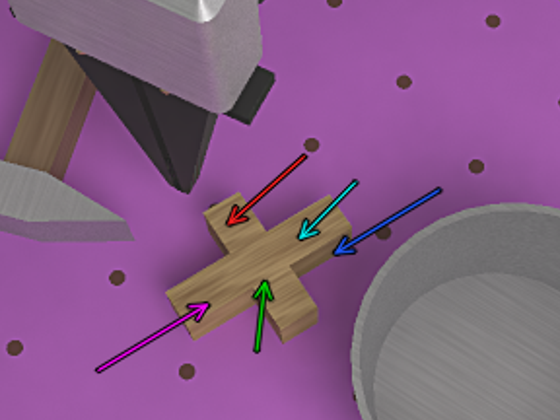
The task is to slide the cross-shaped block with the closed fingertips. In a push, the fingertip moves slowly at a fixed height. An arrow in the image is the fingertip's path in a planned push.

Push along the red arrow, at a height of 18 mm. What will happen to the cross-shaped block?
It slides, and turns counterclockwise by about 20° (seen from above).
